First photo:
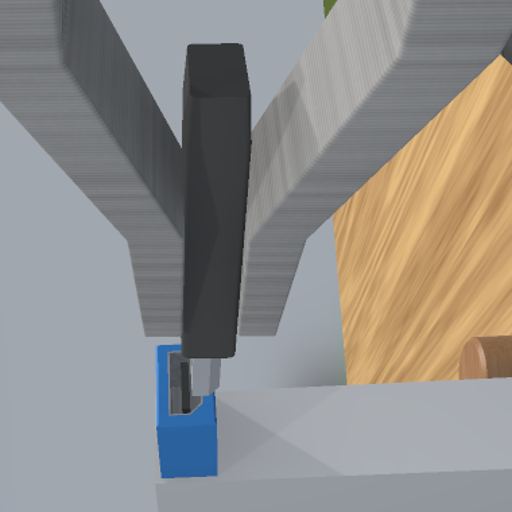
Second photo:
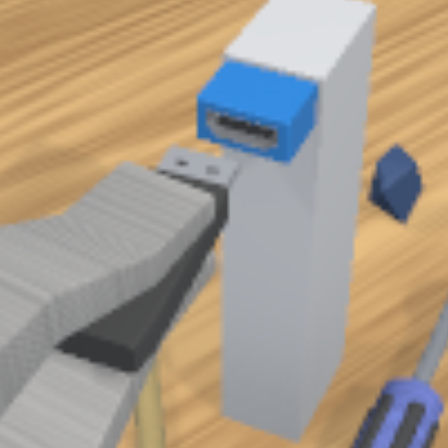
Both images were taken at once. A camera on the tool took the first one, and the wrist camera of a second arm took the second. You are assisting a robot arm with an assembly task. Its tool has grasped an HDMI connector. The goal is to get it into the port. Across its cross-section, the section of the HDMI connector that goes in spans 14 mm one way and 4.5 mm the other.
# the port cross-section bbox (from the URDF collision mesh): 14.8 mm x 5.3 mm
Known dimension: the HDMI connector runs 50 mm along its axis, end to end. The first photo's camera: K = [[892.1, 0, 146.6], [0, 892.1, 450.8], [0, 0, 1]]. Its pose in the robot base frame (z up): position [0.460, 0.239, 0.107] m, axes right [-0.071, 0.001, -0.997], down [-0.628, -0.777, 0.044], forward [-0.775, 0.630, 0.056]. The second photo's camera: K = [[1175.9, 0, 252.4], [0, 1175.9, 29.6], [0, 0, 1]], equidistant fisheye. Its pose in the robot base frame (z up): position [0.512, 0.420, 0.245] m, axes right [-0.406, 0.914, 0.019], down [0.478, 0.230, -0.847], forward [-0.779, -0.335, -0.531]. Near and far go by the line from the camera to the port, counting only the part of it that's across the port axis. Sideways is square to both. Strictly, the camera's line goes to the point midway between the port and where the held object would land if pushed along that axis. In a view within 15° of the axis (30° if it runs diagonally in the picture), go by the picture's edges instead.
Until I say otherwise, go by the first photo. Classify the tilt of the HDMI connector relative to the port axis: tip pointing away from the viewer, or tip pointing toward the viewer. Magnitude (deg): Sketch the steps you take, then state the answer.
If it were straight, the HDMI connector would be seen about 44° from end-on
It's seen about 48° from end-on
Its back end leans 48 - 44 = 4° away from the viewer, so its tip points toward the viewer
Answer: 4 deg toward
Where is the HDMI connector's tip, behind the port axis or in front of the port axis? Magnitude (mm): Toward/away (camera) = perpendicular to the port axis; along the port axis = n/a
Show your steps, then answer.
The first photo: tip at (204, 367), port at (185, 381)
The second photo: tip at (205, 161), port at (241, 131)
Let g be the gap along the axis, d the offset away from the first photo's camera, and s the offset to the right in the first photo
s ≈ 3.4 mm
In the first photo it looks 2.2 mm out along the axis: 0.69 g + 0.73 d - 0.01 s = 2.2
In the second photo it looks 8.7 mm out along the axis: 0.68 g - 0.34 d + 0.64 s = 8.7
Solving: g = 7.6 mm, d = -4.1 mm
Answer: 4.1 mm in front
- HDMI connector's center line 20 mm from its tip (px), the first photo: (208, 267)
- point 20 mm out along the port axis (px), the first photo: (180, 294)
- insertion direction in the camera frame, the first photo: [0.07, 0.63, 0.77]
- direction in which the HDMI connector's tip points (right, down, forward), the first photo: [0.01, 0.68, 0.73]
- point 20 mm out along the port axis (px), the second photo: (195, 191)
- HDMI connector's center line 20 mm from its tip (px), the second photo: (164, 230)
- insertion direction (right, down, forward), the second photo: [0.41, -0.48, 0.78]
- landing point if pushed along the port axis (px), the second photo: (222, 139)
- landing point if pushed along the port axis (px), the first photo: (205, 398)
